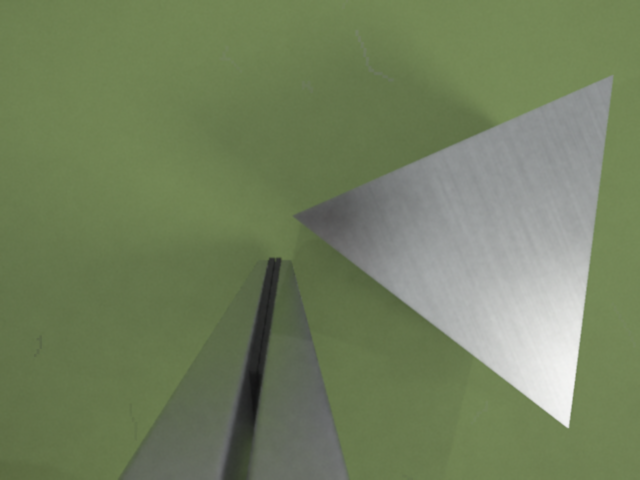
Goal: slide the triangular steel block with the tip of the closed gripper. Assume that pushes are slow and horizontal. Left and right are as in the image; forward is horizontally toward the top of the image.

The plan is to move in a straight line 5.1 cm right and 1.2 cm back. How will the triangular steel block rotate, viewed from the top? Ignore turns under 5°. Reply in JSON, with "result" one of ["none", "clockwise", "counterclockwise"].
{"result": "counterclockwise"}

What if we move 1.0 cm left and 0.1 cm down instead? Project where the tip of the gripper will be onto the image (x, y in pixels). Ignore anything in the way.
(235, 286)

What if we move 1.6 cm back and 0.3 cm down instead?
(278, 352)
